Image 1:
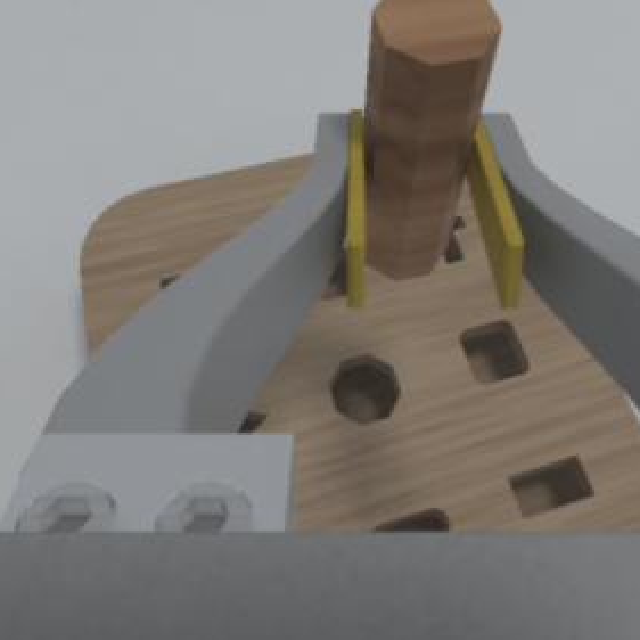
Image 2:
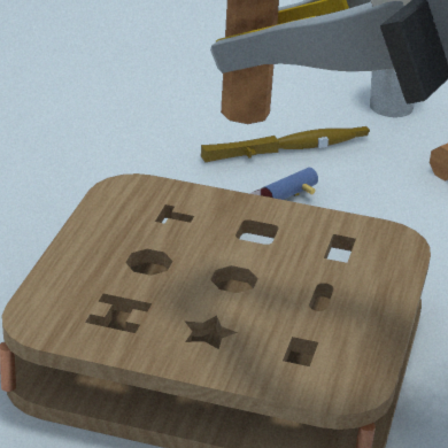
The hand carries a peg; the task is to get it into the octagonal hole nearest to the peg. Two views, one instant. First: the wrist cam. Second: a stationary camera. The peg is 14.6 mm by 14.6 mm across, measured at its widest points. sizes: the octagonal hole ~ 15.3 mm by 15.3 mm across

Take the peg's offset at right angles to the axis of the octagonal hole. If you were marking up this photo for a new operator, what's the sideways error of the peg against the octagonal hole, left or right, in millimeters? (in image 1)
Right, 3 mm
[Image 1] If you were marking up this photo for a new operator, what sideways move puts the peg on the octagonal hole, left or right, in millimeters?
Left, 3 mm
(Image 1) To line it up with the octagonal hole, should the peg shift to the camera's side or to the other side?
the camera's side
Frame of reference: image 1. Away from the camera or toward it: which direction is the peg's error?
Away from the camera.
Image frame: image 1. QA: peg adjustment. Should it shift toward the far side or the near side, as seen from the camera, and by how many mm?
Near side, 2 mm
